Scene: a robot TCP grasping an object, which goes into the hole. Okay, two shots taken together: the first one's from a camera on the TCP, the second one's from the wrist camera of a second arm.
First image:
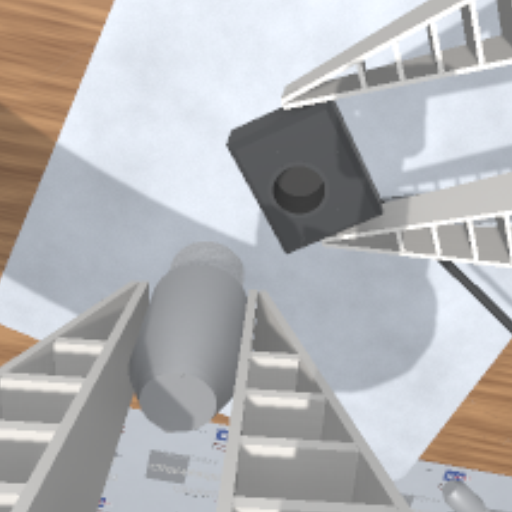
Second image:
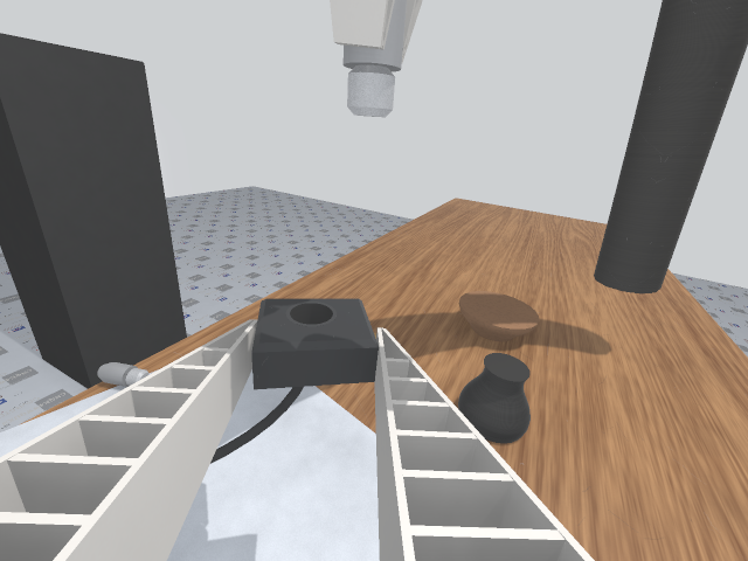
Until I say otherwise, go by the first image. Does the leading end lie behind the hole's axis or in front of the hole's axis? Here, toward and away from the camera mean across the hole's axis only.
In front
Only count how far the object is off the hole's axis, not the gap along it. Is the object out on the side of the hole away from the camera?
No
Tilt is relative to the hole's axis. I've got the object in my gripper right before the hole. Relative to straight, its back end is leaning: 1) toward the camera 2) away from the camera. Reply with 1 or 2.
2
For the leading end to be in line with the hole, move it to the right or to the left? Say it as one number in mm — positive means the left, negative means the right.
-19.4
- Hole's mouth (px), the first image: (298, 190)
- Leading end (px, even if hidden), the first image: (208, 267)
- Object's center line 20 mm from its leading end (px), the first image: (196, 323)
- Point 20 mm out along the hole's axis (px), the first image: (297, 217)
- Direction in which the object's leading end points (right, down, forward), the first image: [-0.01, -0.43, 0.90]
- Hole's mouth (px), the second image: (311, 313)
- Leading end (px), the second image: (369, 116)
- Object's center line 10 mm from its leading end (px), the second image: (371, 82)
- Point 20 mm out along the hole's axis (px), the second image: (313, 264)
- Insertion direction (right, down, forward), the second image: [-0.10, 0.91, 0.41]
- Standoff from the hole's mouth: 69.7 mm
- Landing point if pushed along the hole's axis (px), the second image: (353, 299)
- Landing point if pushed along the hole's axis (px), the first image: (239, 155)
